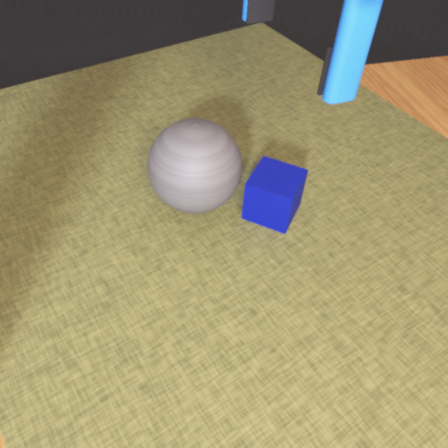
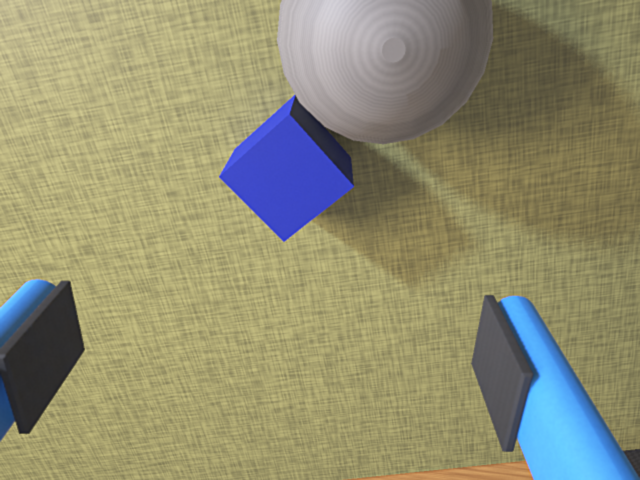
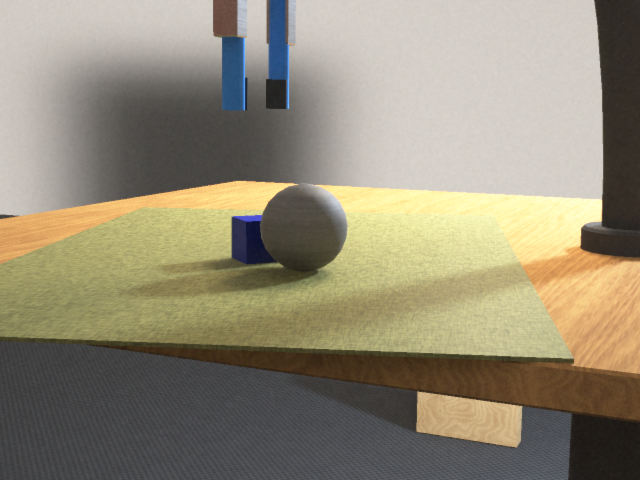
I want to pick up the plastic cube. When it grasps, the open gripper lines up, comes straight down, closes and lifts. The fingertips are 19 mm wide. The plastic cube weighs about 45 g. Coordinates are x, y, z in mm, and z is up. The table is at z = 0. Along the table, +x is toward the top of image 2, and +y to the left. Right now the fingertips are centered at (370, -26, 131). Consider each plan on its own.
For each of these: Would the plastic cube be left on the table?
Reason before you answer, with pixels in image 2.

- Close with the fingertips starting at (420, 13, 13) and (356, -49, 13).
Open fingertips: (199, 34) and (357, 192)
Their height above the table: 13 mm
Way in: clear.
The fingers overlap it by 23 mm from their tips.
Width at the pads: 37 mm
Once gripped, the pads press on it head-on.
Weight: about 45 g
Center of mass: (289, 166), 13 mm horizontally from the middle of where it's gripped
The pads can hold that.
Answer: No.

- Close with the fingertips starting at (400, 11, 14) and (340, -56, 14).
Open fingertips: (210, 88) and (372, 227)
Their height above the table: 14 mm
Way in: clear.
The fingers overlap it by 22 mm from their tips.
Width at the pads: 38 mm
Once gripped, the pads press on it about 5° from head-on.
Weight: about 45 g
Center of mass: (289, 166), 2 mm horizontally from the middle of where it's gripped
The pads can hold that.
Answer: No.
